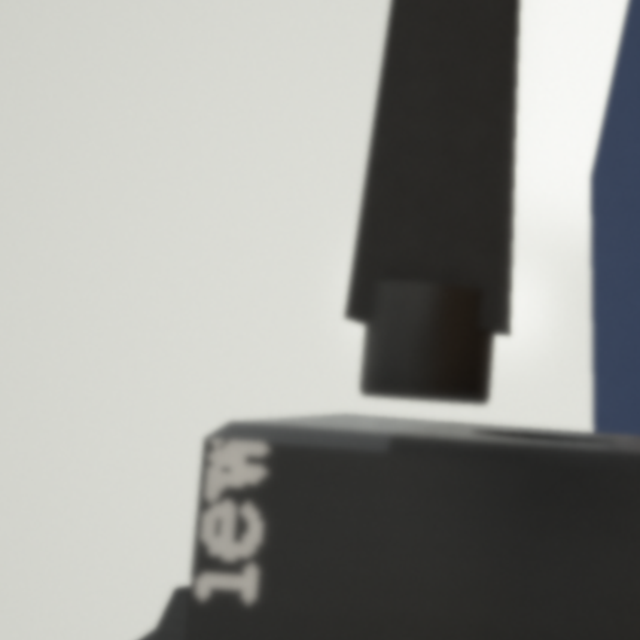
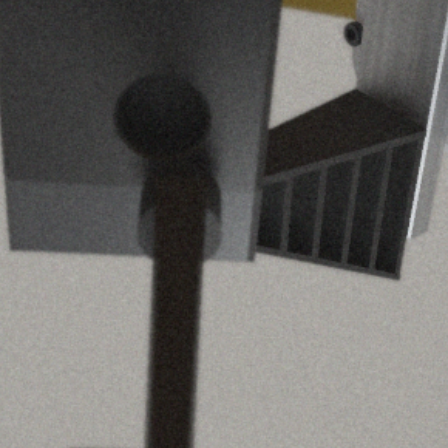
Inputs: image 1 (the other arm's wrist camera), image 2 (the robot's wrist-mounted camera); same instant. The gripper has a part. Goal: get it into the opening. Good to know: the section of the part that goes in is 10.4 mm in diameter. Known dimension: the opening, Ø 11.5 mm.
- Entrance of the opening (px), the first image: x=544, y=436
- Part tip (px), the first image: x=424, y=400
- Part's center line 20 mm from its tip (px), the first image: x=445, y=155
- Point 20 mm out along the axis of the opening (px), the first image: x=563, y=200
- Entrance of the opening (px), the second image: x=162, y=118
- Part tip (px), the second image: x=181, y=195
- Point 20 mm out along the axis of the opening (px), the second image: x=154, y=206
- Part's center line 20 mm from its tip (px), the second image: x=176, y=292
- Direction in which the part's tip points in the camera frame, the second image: [-0.02, -0.56, 0.83]
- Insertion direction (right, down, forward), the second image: [-0.02, -0.56, 0.83]
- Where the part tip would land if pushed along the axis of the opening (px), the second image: x=181, y=185
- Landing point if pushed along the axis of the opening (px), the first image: x=422, y=429

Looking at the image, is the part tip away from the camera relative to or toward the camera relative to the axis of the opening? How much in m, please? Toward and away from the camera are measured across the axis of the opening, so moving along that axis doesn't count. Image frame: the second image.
Away, 0.0097 m

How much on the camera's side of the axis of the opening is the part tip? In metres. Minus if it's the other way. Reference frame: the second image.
-0.0097

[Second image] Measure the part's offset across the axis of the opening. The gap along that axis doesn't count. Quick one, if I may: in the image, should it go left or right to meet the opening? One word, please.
left

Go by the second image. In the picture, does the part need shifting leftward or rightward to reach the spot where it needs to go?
It needs shifting leftward.

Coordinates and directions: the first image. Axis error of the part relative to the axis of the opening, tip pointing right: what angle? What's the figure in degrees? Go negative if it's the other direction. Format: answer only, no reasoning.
0
